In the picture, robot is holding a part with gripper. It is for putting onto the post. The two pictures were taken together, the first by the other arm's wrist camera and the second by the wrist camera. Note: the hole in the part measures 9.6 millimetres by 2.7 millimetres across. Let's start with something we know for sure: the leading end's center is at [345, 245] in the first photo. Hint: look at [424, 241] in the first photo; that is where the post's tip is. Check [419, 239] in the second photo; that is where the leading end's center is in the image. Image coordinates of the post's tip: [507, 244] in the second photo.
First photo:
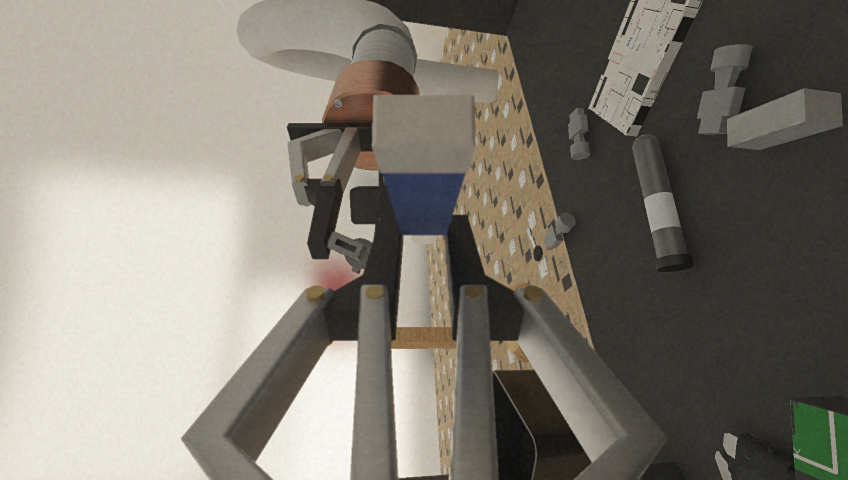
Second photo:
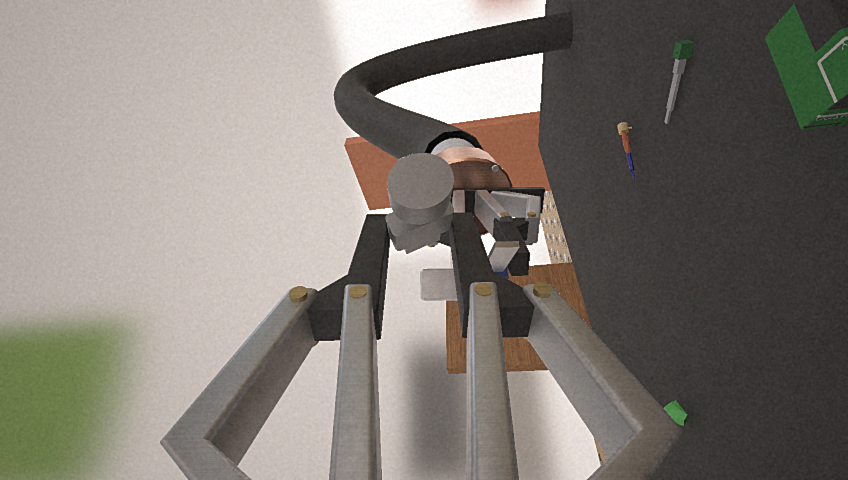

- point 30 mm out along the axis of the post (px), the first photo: [424, 251]
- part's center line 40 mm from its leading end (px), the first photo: [362, 254]
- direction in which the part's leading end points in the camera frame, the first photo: [-0.01, -0.13, -0.99]
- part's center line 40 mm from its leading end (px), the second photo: [420, 192]
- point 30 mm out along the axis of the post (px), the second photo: [526, 210]
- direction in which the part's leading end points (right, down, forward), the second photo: [-0.02, 0.33, 0.94]
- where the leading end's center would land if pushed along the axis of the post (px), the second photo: [419, 242]
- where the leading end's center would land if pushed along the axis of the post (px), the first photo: [344, 244]

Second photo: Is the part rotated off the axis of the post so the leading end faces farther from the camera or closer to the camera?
farther

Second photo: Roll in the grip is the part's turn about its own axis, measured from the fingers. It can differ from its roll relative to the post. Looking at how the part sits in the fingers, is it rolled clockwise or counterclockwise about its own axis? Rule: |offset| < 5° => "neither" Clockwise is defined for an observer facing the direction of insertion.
counterclockwise

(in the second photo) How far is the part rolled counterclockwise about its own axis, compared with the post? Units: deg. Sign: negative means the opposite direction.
24

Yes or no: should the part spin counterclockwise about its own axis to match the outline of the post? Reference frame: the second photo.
no

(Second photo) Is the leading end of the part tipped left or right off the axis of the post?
left

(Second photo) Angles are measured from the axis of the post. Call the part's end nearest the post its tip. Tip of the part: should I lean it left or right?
Right.

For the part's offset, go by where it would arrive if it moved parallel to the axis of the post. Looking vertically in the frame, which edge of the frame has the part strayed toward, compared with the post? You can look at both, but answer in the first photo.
The bottom edge

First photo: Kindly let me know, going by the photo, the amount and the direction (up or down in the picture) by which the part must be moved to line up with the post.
Up, 1 mm

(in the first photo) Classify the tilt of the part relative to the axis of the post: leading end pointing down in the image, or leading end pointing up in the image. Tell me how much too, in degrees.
down, 2°

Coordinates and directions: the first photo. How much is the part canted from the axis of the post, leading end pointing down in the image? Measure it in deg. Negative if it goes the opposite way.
2
